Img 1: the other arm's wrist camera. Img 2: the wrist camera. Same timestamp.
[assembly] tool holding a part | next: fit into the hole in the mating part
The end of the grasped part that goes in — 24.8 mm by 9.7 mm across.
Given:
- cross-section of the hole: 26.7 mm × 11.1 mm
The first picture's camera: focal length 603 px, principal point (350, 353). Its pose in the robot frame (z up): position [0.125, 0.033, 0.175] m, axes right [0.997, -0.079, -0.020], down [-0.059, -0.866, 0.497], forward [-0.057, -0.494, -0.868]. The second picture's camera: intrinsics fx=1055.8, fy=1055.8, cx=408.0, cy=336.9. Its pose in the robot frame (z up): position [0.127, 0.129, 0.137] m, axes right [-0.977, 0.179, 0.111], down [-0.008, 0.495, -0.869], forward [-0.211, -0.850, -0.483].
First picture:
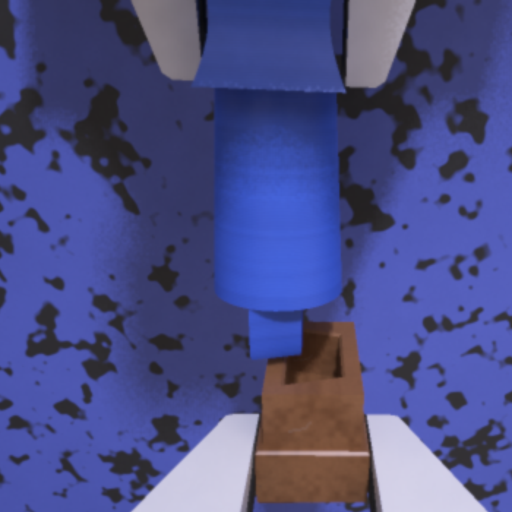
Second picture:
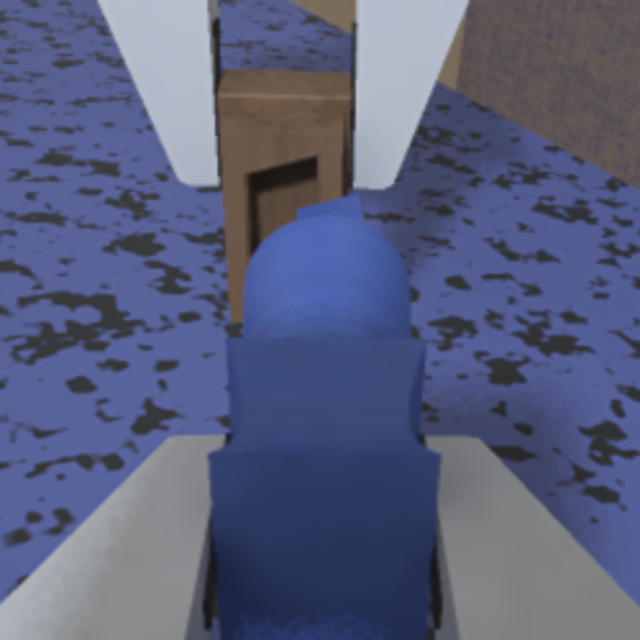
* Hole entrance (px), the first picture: (313, 353)
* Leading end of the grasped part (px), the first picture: (279, 335)
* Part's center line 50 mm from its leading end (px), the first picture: (275, 73)
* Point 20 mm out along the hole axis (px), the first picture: (315, 260)
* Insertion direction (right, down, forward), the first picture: [-0.04, 0.90, 0.43]
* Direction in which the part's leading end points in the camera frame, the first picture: [-0.04, 0.90, 0.43]
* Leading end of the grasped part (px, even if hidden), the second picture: (328, 258)
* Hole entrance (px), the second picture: (283, 233)
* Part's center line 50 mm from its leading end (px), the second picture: (325, 459)
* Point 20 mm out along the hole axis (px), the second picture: (277, 298)
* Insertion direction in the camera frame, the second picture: [-0.06, -0.56, 0.83]
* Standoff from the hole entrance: 2.5 mm
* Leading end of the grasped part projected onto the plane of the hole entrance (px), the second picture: (328, 251)
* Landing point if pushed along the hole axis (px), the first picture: (279, 346)
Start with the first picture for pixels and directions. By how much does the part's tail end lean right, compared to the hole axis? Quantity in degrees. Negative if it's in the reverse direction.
0
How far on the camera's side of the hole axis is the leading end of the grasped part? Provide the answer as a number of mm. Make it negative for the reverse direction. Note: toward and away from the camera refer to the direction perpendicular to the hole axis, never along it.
-3.4
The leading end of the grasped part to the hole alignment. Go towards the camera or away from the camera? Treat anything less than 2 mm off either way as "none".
Towards
